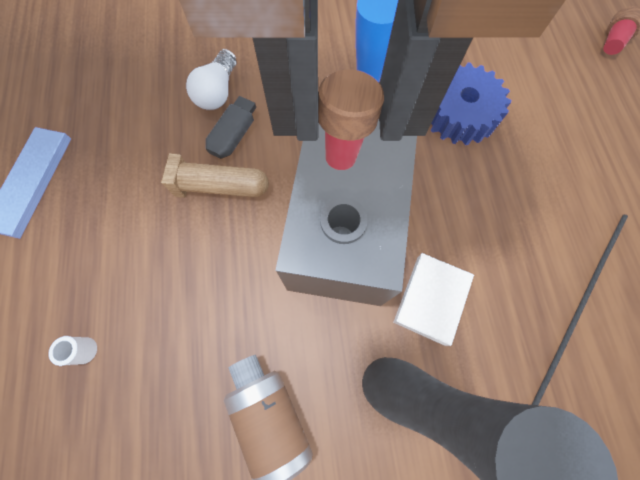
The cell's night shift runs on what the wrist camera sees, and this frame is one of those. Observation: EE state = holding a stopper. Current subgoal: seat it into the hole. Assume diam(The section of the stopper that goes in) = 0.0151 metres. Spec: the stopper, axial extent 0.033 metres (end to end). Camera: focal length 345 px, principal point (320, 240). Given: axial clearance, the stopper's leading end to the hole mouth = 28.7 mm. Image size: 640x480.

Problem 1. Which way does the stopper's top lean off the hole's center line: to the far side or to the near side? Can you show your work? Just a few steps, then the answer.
If it were straight, the stopper would be seen about 31° from end-on
It's seen about 40° from end-on
Its top leans 40 - 31 = 9° to the far side, so its tip points to the near side
=> Far side
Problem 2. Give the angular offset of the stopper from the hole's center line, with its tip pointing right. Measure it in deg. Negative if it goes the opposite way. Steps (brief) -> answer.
Tip at (340, 157)
30 mm back along its center line: (350, 97)
If it were straight, that would be at (345, 108)
The difference has a component of 3.4 px right
At about 3.1 px/mm, that's 3.4 / 3.1 = 1.1 mm
Its top leans asin(1.1 / 30) = 2° that way, so its tip points left
=> -2
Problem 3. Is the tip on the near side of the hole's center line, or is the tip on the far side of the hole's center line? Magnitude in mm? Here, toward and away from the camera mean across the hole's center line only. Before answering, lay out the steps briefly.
Tip at (340, 157), hole at (344, 219)
Gap along the axis ≈ 28.7 mm
Pushed straight in, it lands at (337, 189)
Its miss has a component of 28.6 px to the far side
Scale that way ≈ 1.93 px/mm
Offset = 28.6 / 1.93 = 14.8 mm
=> 14.8 mm to the far side
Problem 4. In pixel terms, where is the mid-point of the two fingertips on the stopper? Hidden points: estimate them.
(348, 115)
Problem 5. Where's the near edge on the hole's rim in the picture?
(341, 234)
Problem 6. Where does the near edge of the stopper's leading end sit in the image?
(338, 169)
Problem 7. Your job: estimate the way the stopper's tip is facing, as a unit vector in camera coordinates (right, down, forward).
[-0.06, 0.44, 0.90]
